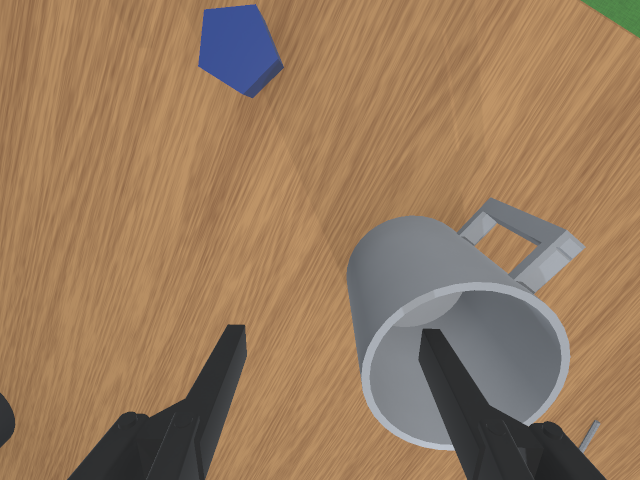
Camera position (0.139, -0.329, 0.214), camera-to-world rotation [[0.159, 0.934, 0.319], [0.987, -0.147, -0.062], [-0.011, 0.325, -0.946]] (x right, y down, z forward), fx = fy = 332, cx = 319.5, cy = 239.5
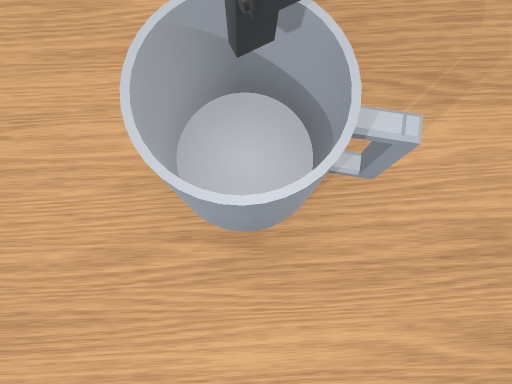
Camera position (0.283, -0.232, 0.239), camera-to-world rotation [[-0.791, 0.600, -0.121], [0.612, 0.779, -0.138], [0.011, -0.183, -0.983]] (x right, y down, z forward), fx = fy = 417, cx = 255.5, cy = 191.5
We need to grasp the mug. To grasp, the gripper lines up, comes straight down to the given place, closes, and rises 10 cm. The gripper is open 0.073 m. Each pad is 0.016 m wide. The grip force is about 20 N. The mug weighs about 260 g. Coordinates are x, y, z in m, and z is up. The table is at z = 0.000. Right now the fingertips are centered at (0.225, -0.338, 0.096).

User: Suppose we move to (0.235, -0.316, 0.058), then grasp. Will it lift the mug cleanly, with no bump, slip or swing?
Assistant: Yes
